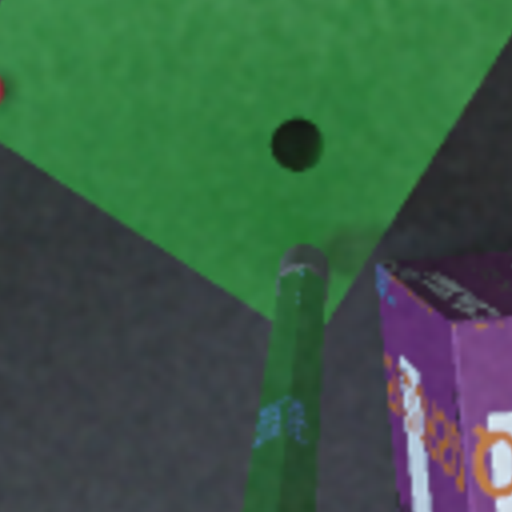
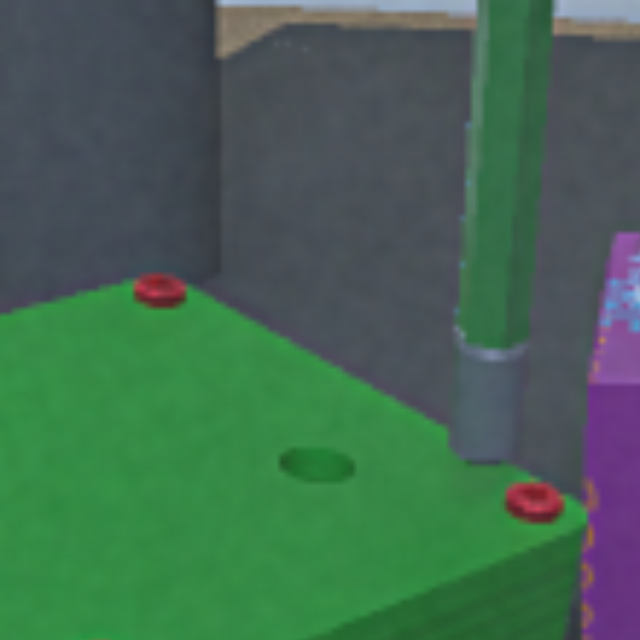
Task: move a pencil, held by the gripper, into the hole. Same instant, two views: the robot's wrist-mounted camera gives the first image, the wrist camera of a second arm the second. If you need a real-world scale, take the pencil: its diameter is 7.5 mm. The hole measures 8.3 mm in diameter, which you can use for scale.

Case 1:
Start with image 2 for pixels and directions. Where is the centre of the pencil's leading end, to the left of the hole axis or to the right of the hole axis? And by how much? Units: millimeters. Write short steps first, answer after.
Leading end at (483, 452), hole at (317, 464)
Gap along the axis ≈ 5.1 mm
Pushed straight in, it lands at (476, 495)
Its miss has a component of 162.4 px right
Scale that way ≈ 9.48 px/mm
Offset = 162.4 / 9.48 = 17.1 mm
Final answer: Right, 17.1 mm
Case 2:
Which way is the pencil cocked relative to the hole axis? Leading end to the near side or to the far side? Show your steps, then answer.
Leading end at (483, 452)
30 mm back along its center line: (502, 191)
If it were straight, that would be at (528, 186)
The difference has a component of 7.1 px to the near side
At about 3.54 px/mm, that's 7.1 / 3.54 = 2.0 mm
Its tail end leans asin(2.0 / 30) = 4° that way, so its leading end points to the far side
Final answer: Far side
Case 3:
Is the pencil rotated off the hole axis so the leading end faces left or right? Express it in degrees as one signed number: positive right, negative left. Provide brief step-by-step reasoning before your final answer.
Leading end at (483, 452)
30 mm back along its center line: (502, 191)
If it were straight, that would be at (528, 186)
The difference has a component of 24.9 px left
At about 10.1 px/mm, that's 24.9 / 10.1 = 2.5 mm
Its tail end leans asin(2.5 / 30) = 5° that way, so its leading end points right
Final answer: 5
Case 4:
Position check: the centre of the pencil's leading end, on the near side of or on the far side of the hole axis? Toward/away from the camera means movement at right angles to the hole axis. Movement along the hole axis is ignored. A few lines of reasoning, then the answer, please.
Image 2: leading end at (483, 452), hole at (317, 464)
Image 1: leading end at (304, 267), hole at (297, 145)
Let g be the gap along the axis, d the offset away from image 2's camera, and s the offset to the right in image 2
s ≈ 17.1 mm
In image 2 it looks 3.5 mm out along the axis: 0.89 g + 0.46 d - 0.02 s = 3.5
In image 1 it looks -2.6 mm across the axis (right is positive): 1.0 d - 0.06 s = -2.6
Solving: g = 5.1 mm, d = -1.6 mm
Final answer: Near side
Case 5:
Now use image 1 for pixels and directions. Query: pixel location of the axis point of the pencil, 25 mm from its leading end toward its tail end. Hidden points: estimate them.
(300, 313)
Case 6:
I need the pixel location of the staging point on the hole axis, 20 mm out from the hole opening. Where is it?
(304, 179)
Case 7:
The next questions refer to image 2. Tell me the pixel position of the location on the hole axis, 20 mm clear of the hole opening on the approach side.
(340, 292)
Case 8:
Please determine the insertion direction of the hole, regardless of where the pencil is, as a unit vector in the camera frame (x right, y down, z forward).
[-0.14, 0.88, 0.45]
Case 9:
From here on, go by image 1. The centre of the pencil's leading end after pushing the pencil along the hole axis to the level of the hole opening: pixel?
(302, 256)
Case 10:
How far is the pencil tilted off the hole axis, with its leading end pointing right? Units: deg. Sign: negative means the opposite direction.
4
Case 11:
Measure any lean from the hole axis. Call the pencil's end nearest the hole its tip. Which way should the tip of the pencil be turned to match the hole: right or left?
Left
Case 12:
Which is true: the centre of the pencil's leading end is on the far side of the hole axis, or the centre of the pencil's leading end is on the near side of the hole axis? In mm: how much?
Far side, 17.1 mm
